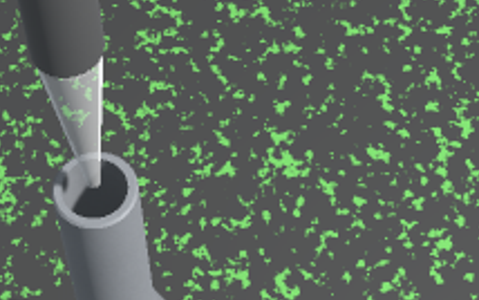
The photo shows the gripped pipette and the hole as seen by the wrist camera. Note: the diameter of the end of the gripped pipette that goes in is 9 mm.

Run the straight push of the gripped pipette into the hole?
Yes. It's lined up and straight, so push it straight in.
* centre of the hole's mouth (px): (94, 188)
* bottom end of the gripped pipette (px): (93, 182)
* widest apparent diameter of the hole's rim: 67 px
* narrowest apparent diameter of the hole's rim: 59 px
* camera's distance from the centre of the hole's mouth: 25.0 cm
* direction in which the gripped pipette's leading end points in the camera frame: [0.08, 0.46, 0.88]
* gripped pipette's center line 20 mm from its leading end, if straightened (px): (79, 111)
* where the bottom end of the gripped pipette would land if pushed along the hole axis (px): (94, 189)
